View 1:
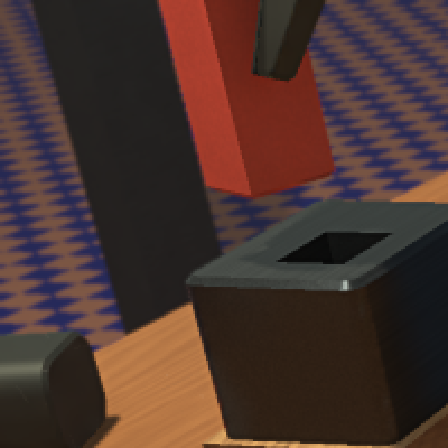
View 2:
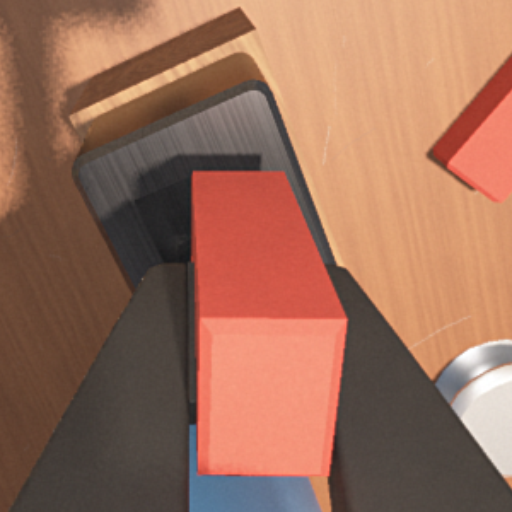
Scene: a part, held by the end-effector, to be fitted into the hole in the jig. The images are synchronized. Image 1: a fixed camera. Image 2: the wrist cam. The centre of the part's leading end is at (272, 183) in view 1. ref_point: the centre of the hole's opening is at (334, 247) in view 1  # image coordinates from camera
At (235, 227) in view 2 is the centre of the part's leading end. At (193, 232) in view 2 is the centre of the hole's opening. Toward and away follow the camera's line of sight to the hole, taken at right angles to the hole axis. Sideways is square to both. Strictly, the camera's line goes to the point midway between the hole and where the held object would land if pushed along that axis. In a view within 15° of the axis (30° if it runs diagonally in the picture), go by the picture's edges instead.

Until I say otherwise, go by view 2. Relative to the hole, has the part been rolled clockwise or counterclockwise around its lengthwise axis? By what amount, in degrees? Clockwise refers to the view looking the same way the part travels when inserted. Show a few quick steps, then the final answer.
Across its tip, its midline runs from (198, 227) to (272, 227)
Matched to the hole, that would run from (201, 241) to (269, 213)
So it's rolled about 24° clockwise
Final answer: clockwise, 24°
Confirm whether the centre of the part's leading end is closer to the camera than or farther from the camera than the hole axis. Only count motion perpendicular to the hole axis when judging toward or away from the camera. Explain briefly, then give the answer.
View 2: tip at (235, 227), hole at (193, 232)
View 1: tip at (272, 183), hole at (334, 247)
Let g be the gap along the axis, d the offset away from view 2's camera, and s the offset to the right in view 2
s ≈ 6.8 mm
In view 2 it looks -0.5 mm out along the axis: 0.36 g + 0.93 d - 0.07 s = -0.5
In view 1 it looks 12.4 mm out along the axis: 0.96 g + 0.18 d + 0.2 s = 12.4
Solving: g = 12.4 mm, d = -4.8 mm
Final answer: closer
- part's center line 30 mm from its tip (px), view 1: (231, 11)
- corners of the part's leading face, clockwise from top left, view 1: (216, 190), (290, 169), (328, 177), (254, 199)
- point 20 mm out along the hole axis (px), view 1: (309, 137)
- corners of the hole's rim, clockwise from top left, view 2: (133, 200), (209, 167), (251, 263), (178, 292)
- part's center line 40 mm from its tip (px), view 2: (260, 362)
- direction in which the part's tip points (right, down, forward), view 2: [0.02, -0.46, 0.89]
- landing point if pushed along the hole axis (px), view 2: (230, 201)
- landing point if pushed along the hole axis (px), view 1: (288, 250)
